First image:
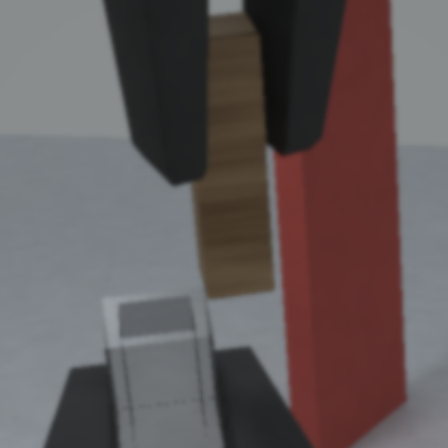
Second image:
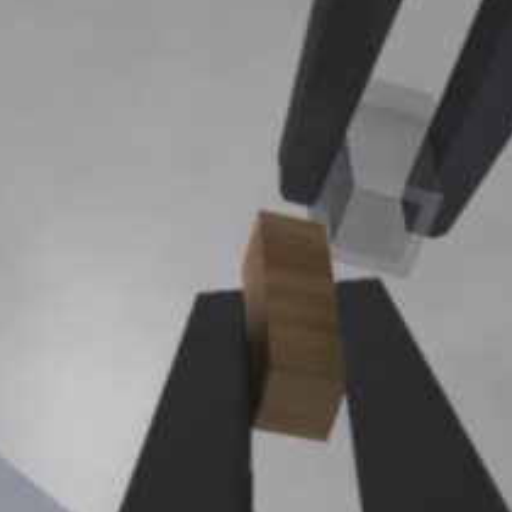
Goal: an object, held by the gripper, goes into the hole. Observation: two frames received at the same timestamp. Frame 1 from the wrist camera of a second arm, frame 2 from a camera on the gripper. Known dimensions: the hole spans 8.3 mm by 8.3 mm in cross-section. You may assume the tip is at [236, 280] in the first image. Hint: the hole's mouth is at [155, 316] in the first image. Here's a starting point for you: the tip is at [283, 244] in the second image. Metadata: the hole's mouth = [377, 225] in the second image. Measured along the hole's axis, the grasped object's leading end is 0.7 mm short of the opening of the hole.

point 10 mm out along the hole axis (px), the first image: [146, 235]
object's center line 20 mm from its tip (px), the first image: [223, 118]
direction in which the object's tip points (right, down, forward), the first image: [0.07, 0.87, 0.48]
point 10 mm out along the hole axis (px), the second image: [386, 273]
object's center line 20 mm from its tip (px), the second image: [293, 343]
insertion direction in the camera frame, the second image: [-0.09, -0.47, 0.88]
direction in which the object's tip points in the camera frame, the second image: [-0.10, -0.44, 0.89]
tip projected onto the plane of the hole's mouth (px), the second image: [283, 241]
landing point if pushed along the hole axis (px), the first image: [236, 286]

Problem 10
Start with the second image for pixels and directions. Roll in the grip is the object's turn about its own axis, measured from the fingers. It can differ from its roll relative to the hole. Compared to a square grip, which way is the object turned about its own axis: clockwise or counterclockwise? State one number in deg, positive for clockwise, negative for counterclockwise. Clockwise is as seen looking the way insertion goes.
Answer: 19.4

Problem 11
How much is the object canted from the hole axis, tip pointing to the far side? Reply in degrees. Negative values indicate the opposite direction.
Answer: 1.9

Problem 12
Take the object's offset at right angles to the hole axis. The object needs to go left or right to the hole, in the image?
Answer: Right

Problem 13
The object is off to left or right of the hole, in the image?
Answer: Left

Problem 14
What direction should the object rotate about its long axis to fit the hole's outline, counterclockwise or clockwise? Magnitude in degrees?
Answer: 2.4 deg clockwise
